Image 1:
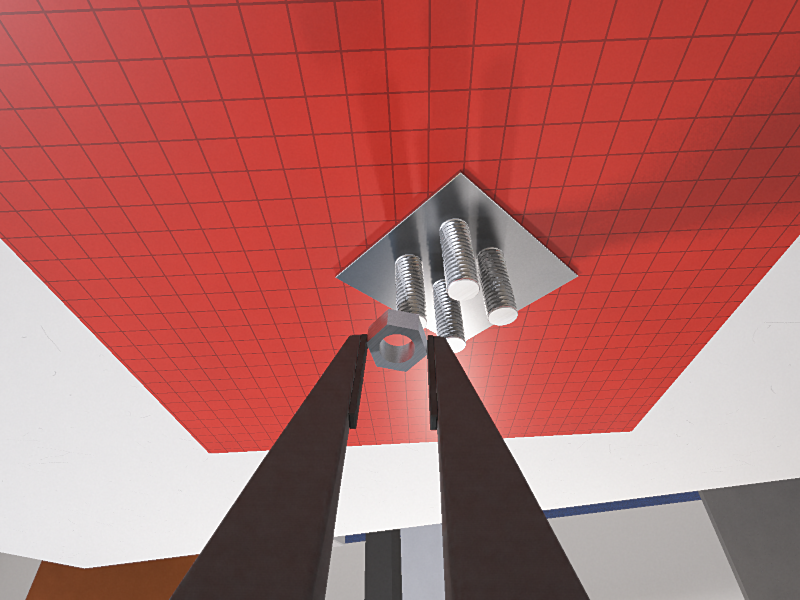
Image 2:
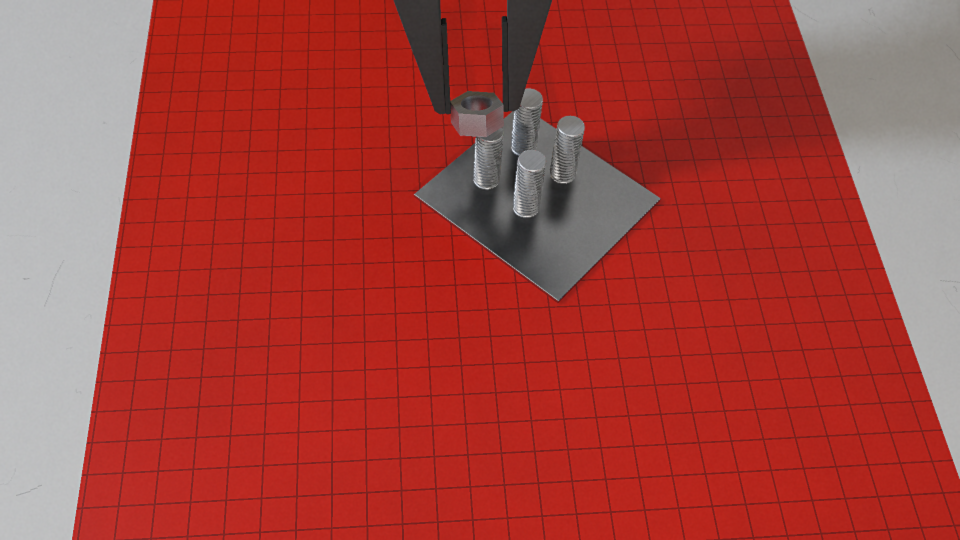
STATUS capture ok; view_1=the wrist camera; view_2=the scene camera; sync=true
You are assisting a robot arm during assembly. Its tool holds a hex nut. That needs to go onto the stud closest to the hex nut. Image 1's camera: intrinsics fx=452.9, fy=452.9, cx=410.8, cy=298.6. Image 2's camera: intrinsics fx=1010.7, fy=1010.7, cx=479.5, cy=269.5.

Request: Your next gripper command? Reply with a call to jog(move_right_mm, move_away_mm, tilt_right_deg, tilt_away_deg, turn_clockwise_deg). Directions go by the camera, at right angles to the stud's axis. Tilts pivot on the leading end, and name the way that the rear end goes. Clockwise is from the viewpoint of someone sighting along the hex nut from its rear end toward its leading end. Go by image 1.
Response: jog(5.5, 0.3, 2, 19, 0)
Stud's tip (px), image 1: x=412, y=324
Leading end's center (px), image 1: x=397, y=332
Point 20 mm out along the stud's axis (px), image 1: x=414, y=369
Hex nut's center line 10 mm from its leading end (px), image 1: x=397, y=348
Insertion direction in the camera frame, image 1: [-0.05, -0.77, 0.64]
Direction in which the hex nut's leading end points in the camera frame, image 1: [0.01, -0.52, 0.85]
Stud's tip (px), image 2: x=490, y=130
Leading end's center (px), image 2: x=477, y=124
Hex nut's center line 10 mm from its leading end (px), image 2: x=476, y=103
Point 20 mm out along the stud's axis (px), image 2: x=492, y=97
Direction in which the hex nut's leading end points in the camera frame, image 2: [0.02, 0.79, 0.61]
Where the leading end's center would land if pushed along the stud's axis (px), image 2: x=476, y=130
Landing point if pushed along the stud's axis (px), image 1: x=397, y=324
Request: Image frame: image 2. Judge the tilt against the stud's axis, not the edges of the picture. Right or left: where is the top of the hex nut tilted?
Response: left
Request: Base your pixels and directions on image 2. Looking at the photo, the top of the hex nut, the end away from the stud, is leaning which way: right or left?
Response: left
